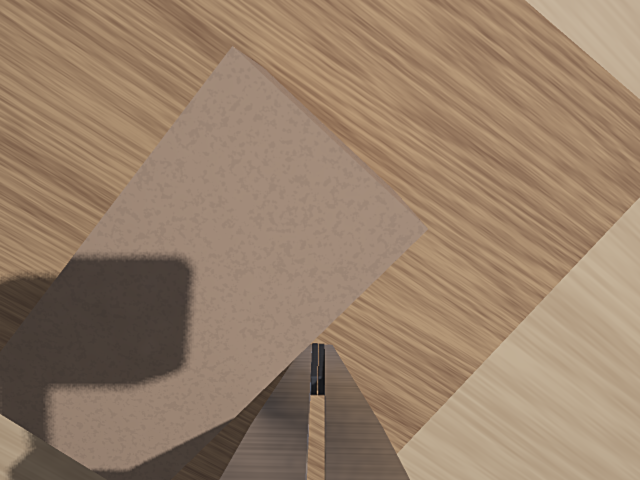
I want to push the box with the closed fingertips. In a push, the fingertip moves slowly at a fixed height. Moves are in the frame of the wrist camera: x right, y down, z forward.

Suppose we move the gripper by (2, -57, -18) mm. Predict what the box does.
It slides, and turns counterclockwise by about 25° (seen from above).
